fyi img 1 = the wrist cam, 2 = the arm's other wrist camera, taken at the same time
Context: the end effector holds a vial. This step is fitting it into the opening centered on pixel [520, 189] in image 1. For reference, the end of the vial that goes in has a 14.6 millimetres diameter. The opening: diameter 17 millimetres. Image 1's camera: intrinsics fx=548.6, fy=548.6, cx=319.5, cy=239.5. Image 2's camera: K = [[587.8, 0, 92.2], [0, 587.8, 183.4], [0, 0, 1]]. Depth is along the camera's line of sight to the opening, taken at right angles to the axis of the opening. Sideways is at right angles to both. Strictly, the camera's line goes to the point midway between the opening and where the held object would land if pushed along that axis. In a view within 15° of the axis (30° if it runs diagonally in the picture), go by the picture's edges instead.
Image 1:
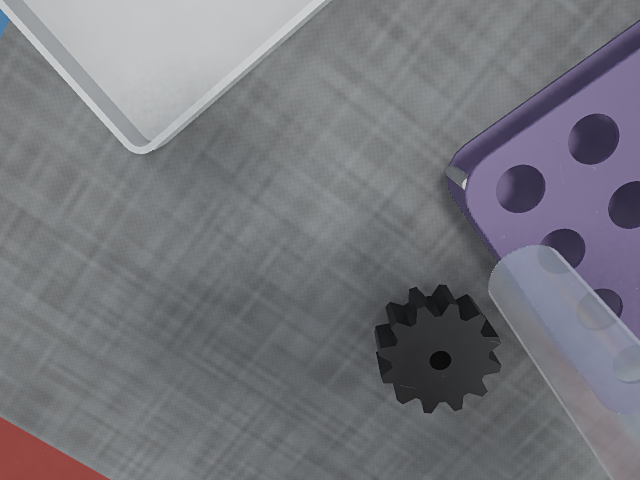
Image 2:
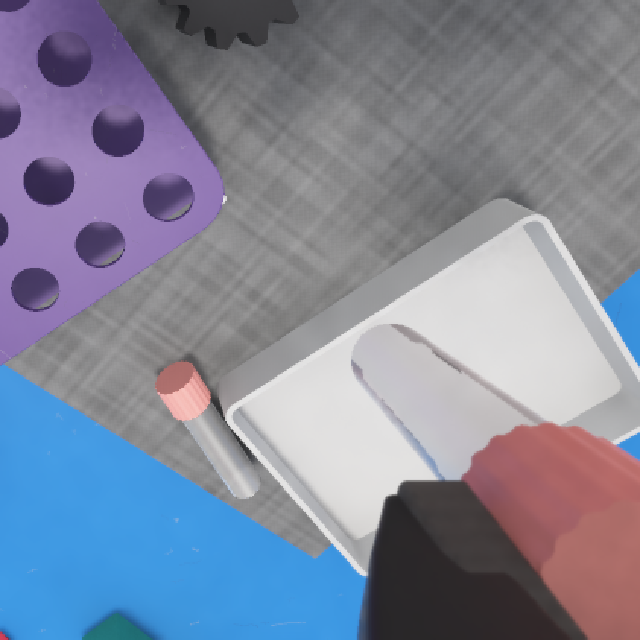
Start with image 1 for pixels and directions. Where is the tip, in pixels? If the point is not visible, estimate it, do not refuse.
(523, 274)
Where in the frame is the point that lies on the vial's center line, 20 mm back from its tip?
(582, 350)
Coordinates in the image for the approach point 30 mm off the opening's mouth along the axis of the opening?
(556, 210)
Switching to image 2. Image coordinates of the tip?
(390, 360)
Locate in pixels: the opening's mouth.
(168, 197)
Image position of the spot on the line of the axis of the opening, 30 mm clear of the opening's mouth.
(181, 231)
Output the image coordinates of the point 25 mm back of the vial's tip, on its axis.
(448, 413)
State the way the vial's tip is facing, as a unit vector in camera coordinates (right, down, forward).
[0.16, -0.01, 0.99]
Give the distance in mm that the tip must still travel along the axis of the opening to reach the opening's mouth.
89 mm
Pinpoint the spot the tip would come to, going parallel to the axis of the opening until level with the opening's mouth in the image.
(260, 204)
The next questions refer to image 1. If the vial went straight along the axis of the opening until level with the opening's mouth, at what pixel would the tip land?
(431, 182)
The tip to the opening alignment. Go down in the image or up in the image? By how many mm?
3 mm down
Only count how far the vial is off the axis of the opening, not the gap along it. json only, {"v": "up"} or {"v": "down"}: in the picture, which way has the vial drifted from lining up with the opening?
{"v": "up"}
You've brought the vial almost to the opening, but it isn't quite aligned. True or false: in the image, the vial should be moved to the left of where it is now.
False
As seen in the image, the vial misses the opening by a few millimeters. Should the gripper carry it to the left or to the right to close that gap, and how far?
To the right, 31 mm
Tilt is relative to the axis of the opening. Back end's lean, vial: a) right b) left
a
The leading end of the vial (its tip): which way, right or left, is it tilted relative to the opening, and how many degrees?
Left, 9°
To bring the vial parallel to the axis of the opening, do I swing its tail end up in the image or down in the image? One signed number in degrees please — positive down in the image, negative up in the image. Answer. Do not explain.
-16
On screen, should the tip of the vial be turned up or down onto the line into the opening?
down
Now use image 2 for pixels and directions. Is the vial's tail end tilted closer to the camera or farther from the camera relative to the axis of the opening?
Closer
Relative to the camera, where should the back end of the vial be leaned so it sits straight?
Away from the camera
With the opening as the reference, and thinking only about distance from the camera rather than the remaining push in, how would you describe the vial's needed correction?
Closer to the camera
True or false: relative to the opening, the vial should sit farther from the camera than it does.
False
